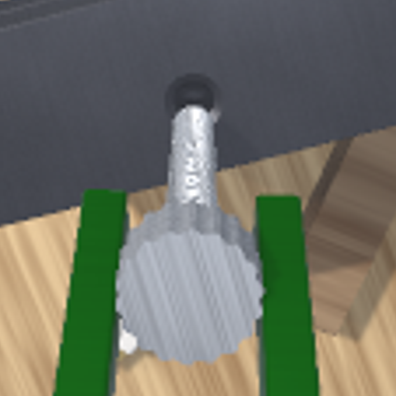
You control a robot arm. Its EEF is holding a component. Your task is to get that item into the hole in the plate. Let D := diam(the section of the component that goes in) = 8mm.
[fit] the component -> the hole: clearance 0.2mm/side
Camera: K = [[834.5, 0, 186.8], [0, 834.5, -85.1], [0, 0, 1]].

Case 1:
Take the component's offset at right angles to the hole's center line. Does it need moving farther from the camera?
No.
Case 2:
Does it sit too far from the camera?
Yes.
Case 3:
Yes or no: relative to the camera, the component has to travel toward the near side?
Yes
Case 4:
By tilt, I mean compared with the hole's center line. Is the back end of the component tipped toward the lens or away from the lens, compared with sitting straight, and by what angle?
Away from the lens, 2.1°
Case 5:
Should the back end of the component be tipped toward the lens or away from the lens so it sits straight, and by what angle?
Toward the lens, 2.1°
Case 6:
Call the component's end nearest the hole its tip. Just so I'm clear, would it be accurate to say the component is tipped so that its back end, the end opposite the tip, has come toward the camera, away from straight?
No
